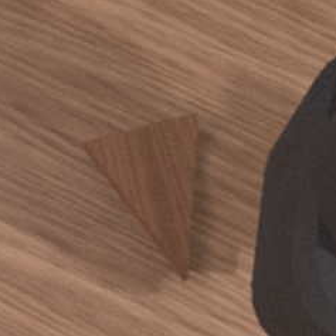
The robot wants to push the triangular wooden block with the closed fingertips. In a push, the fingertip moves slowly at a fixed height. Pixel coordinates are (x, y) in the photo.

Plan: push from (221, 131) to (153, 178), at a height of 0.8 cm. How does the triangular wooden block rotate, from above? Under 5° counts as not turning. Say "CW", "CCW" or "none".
CCW
